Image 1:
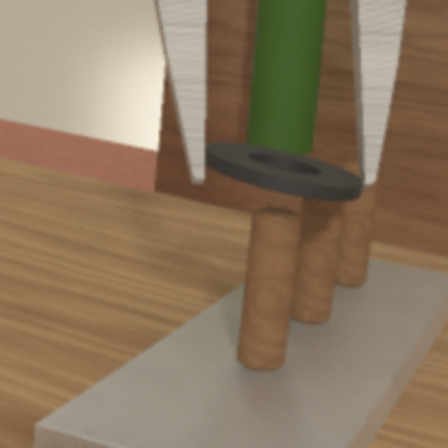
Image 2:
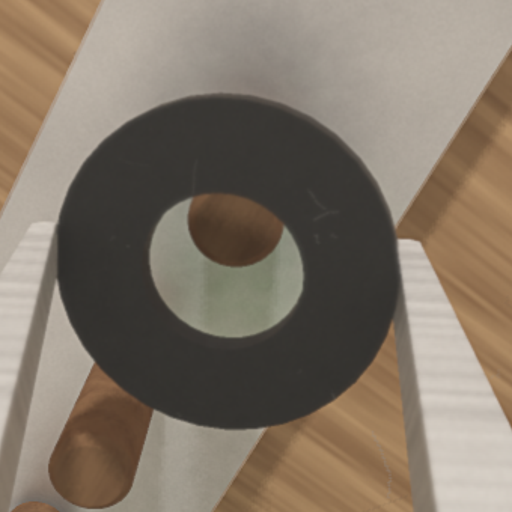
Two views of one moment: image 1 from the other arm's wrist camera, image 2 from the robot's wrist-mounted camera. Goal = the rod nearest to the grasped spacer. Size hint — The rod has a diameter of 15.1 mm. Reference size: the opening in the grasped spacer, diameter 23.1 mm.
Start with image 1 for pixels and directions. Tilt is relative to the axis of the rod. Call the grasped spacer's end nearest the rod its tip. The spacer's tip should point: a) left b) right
b
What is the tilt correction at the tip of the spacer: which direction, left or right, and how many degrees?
Right, 7°
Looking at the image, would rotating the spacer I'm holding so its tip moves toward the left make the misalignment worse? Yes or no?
Yes
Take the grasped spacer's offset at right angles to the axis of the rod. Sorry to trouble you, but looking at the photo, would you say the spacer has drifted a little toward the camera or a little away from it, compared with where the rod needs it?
away
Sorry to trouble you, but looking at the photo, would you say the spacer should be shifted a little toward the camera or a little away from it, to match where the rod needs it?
toward
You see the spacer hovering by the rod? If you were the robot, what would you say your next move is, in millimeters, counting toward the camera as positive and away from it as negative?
+3.1 mm
